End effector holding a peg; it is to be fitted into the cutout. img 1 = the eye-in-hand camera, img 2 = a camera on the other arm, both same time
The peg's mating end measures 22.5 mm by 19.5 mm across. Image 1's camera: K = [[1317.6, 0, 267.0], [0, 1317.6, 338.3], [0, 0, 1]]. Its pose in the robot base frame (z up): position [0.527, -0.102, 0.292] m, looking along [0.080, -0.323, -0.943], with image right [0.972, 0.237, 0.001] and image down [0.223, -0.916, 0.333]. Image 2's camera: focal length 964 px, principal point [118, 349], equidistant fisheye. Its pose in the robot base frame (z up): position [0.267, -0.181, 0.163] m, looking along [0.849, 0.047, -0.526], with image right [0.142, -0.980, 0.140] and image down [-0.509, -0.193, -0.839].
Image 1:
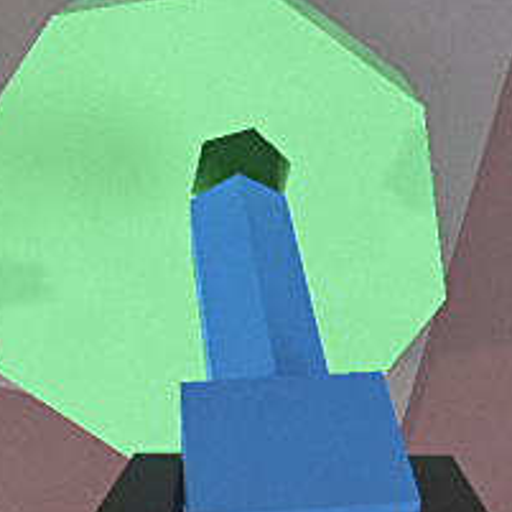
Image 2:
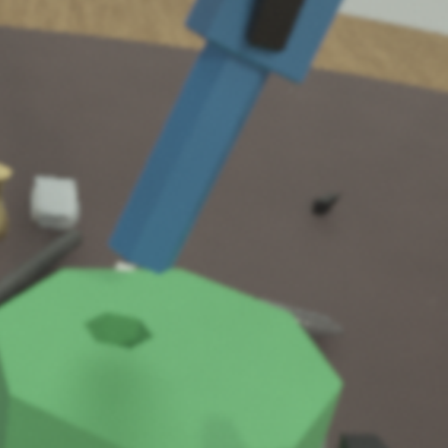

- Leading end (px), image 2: [139, 258]

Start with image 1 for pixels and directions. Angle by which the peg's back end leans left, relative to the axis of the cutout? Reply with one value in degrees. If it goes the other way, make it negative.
-6

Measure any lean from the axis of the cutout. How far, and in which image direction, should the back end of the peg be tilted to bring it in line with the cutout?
6° to the left

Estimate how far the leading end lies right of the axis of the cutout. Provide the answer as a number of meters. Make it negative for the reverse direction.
-0.0003

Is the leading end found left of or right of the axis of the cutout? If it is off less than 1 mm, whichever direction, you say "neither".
neither
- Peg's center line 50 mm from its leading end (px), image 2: [209, 115]

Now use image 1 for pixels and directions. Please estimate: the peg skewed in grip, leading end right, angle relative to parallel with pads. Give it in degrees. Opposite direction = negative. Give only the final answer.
-8
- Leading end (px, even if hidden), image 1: [237, 220]
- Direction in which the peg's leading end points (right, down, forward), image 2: [-0.41, 0.84, 0.36]

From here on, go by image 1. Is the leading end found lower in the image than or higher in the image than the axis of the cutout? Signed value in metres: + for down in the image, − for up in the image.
0.0028
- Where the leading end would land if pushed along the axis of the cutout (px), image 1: [240, 190]
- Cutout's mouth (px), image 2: [118, 329]

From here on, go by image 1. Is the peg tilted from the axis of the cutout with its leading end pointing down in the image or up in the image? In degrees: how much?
Up, 17°
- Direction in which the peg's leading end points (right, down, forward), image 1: [-0.11, -0.59, 0.80]
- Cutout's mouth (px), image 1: [241, 178]
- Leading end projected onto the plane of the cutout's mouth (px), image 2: [126, 330]
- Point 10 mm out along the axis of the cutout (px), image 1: [240, 188]

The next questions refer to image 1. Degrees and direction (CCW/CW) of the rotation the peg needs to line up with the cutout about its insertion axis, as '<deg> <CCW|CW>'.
14 CW
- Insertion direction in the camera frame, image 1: [0.00, -0.33, 0.94]
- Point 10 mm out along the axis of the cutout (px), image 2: [122, 303]
